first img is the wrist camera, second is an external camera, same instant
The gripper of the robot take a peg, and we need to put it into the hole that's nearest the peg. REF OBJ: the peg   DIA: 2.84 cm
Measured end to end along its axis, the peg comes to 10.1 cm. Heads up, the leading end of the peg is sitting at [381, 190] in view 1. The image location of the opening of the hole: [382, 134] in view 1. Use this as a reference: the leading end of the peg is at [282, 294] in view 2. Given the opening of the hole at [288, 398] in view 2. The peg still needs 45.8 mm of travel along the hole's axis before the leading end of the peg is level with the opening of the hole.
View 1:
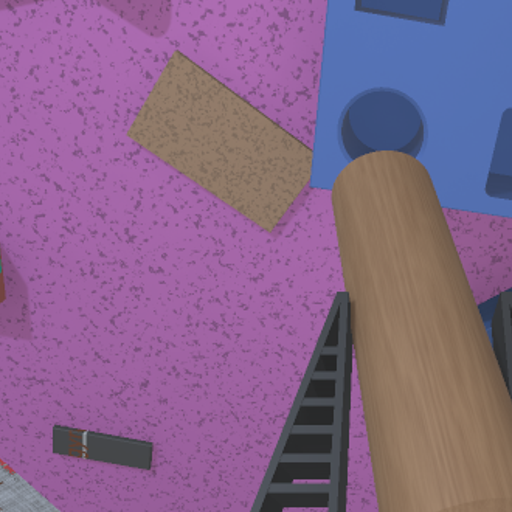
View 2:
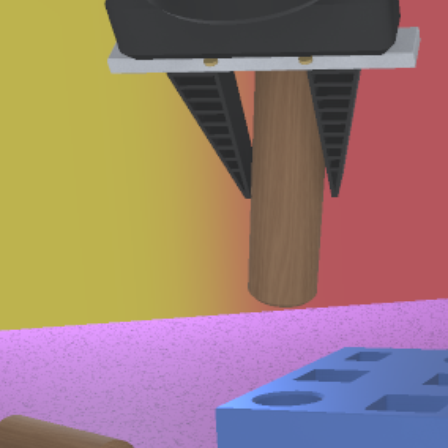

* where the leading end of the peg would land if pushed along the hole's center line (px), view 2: [287, 400]
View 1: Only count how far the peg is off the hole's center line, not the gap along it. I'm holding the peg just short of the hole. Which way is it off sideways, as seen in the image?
Right.
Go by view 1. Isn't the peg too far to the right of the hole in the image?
Yes
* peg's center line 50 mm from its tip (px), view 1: [414, 322]
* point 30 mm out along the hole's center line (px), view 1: [379, 157]
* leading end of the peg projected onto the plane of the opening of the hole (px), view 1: [385, 149]
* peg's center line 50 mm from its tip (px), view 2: [288, 180]
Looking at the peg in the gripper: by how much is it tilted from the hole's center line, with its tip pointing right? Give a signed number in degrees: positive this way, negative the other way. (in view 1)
-10
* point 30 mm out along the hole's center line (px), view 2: [285, 329]
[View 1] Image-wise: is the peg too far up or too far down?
Too far down
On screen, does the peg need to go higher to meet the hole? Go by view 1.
Yes
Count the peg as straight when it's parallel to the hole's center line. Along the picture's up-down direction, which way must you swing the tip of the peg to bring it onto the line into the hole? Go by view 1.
Downward
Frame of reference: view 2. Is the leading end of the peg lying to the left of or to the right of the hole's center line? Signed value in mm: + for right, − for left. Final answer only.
-0.4
